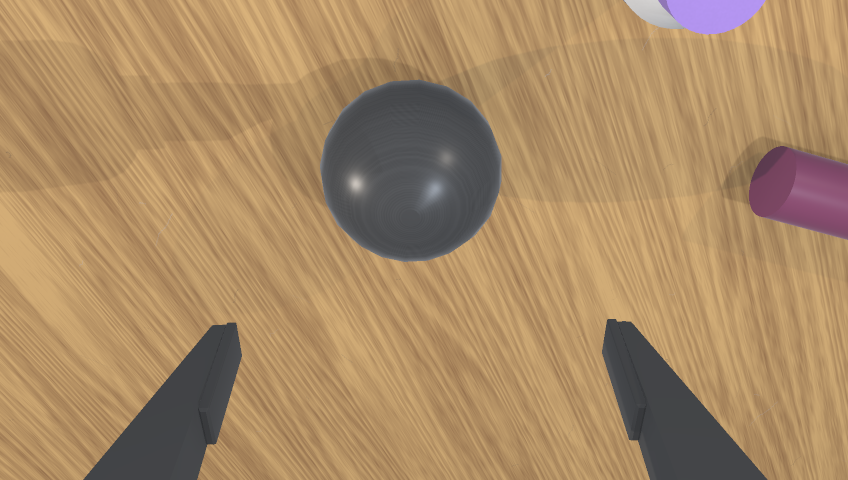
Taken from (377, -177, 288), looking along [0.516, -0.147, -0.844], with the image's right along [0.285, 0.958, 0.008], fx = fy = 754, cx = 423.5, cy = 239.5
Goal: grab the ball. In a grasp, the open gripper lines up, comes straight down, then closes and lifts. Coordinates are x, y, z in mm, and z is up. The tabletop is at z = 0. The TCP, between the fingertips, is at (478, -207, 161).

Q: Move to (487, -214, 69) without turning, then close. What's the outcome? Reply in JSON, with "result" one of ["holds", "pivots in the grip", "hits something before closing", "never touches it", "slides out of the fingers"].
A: {"result": "never touches it"}

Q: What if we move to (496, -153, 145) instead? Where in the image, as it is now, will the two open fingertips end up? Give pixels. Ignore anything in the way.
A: (495, 301) and (828, 298)
